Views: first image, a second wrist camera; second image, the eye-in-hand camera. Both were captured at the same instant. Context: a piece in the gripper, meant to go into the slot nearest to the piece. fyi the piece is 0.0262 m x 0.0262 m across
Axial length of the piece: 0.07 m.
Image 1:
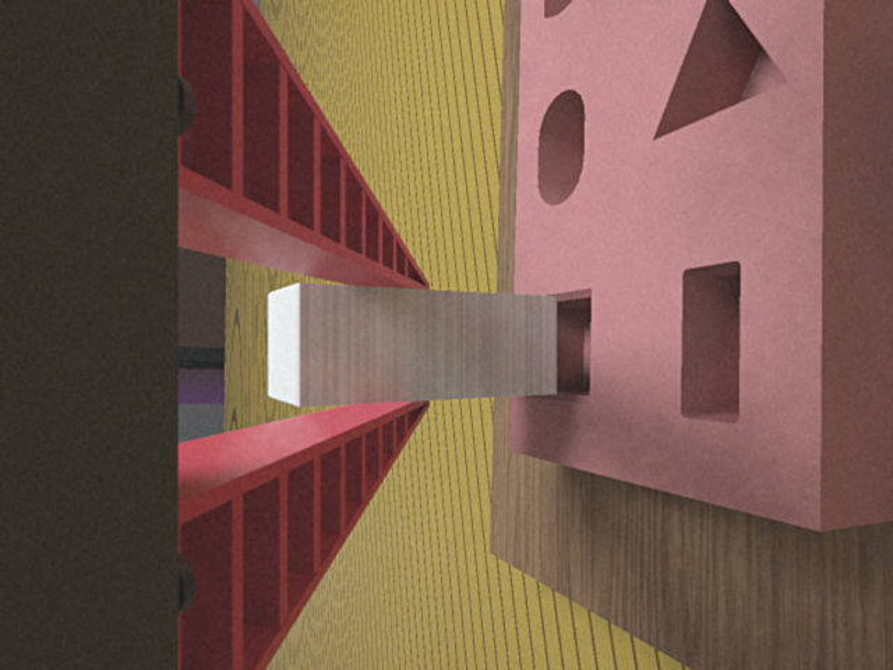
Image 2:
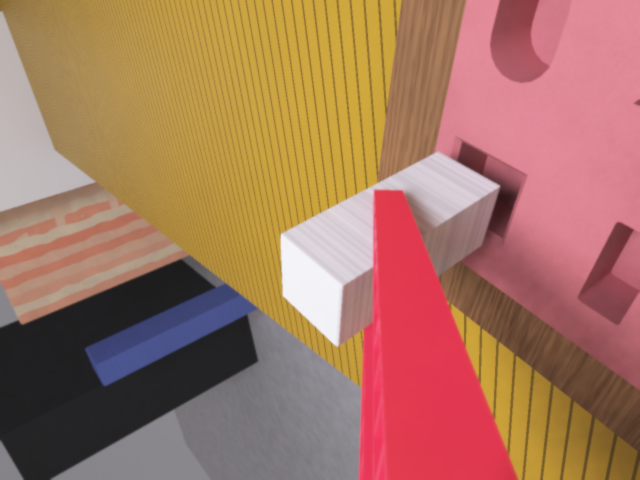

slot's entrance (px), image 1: [555, 346]
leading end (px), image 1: [528, 345]
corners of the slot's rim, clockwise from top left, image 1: [530, 304], [586, 296], [584, 396], [527, 391]
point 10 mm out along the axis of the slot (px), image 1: [526, 345]
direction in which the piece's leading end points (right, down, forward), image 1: [0.87, 0.00, 0.49]
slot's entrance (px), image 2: [478, 191]
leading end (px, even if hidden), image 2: [461, 198]
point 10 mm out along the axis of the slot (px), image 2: [460, 200]
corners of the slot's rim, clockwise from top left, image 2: [458, 142], [521, 177], [499, 240], [443, 204]
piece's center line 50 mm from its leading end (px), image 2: [359, 260]
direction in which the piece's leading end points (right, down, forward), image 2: [0.76, -0.43, 0.49]
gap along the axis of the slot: 8.8 mm
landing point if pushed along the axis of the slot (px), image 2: [477, 190]
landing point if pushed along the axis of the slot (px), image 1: [553, 346]
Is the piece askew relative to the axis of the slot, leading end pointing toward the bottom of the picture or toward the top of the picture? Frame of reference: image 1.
up
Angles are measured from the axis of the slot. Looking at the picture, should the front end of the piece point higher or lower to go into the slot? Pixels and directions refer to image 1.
lower
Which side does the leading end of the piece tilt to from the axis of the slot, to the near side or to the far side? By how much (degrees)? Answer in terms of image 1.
far side, 3 degrees
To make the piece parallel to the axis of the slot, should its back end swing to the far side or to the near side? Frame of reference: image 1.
far side
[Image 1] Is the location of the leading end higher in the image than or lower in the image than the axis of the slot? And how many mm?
higher, 0.1 mm
